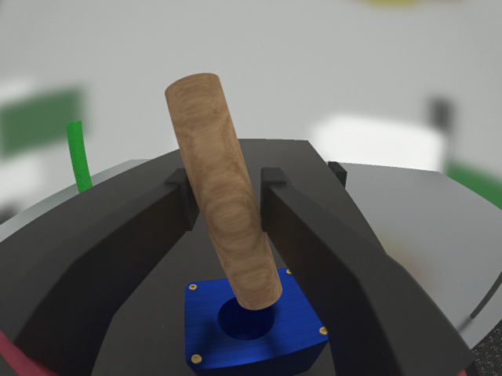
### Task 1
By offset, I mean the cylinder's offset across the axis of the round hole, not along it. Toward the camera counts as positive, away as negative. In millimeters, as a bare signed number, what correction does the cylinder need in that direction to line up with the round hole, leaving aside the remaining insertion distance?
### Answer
10.5
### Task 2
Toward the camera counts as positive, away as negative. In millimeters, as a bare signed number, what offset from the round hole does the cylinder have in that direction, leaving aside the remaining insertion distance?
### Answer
-10.5
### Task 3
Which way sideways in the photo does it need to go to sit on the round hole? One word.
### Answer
left
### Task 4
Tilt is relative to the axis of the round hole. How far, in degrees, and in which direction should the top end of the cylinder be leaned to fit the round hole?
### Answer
15° to the right
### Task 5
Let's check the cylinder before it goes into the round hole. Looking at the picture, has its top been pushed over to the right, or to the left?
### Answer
Left
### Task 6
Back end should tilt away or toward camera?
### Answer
toward
